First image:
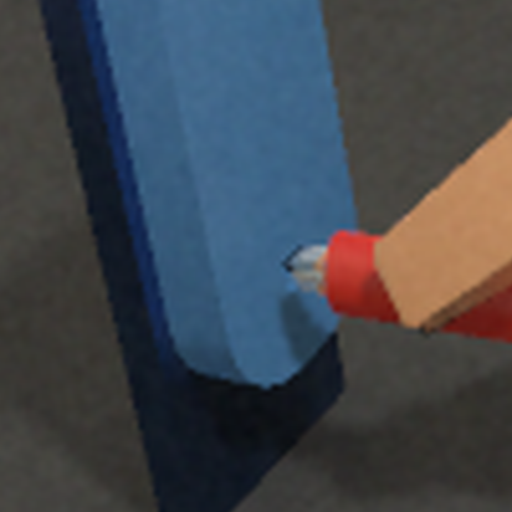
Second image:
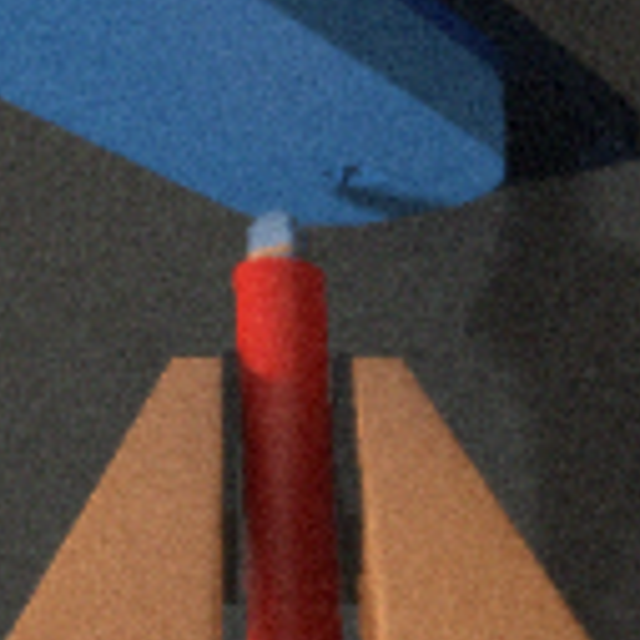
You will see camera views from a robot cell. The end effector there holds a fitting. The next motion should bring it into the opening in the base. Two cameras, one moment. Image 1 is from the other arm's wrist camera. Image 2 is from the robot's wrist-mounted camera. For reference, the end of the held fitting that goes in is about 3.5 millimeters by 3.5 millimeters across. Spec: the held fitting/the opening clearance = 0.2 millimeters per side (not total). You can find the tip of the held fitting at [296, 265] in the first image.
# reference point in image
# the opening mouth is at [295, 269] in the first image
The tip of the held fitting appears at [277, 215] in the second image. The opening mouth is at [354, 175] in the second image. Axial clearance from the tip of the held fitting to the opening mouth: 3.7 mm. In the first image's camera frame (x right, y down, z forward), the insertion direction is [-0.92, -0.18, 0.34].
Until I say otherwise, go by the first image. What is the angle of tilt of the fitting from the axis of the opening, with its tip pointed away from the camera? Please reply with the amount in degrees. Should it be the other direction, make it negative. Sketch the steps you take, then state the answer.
Tip at [296, 265]
20 mm back along its center line: [474, 294]
If it were straight, that would be at [468, 299]
The difference has a component of 4.6 px farther from the camera
At about 4.66 px/mm, that's 4.6 / 4.66 = 1.0 mm
Its back end leans asin(1.0 / 20) = 3° that way, so its tip points closer to the camera
Final answer: -3

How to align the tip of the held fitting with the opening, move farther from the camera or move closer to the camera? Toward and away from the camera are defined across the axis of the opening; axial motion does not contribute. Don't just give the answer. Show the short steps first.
The first image: tip at [296, 265], opening at [295, 269]
The second image: tip at [277, 215], opening at [354, 175]
Let g be the gap along the axis, d the offset away from the first image's camera, and s the offset downward in the first image
s ≈ -0.4 mm
In the first image it looks 0.0 mm out along the axis: 0.86 g + 0.51 d = 0.0
In the second image it looks -6.2 mm across the axis (right is positive): 1.0 d - 0.09 s = -6.2
Solving: g = 3.7 mm, d = -6.2 mm
Final answer: farther

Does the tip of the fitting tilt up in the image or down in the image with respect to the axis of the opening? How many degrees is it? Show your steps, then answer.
Tip at [296, 265]
20 mm back along its center line: [474, 294]
If it were straight, that would be at [468, 299]
The difference has a component of 6.4 px up in the image
At about 10.05 px/mm, that's 6.4 / 10.05 = 0.6 mm
Its back end leans asin(0.6 / 20) = 2° that way, so its tip points down in the image
Final answer: 2° down
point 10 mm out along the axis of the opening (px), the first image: [378, 285]
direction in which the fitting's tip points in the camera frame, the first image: [-0.94, -0.15, 0.30]
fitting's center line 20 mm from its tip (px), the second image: [288, 459]
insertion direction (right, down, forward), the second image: [0.02, -0.94, 0.35]
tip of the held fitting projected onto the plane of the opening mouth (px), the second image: [278, 171]
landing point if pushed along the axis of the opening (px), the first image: [265, 259]
